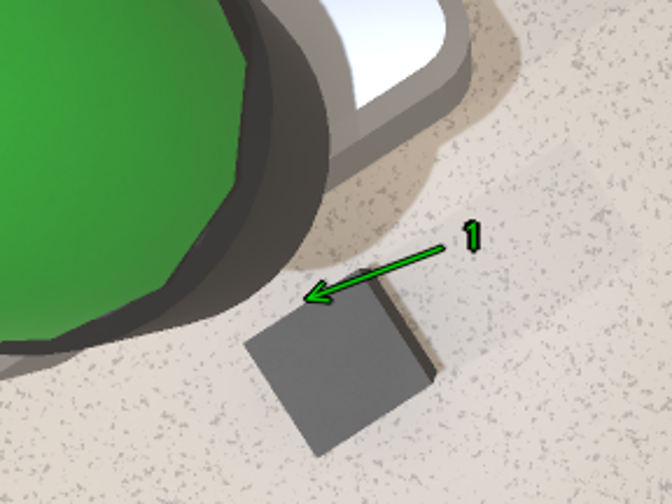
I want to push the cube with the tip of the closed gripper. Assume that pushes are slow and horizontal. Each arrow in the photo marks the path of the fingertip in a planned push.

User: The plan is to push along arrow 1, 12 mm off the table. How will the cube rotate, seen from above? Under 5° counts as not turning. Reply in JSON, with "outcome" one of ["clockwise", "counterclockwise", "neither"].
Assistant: {"outcome": "counterclockwise"}
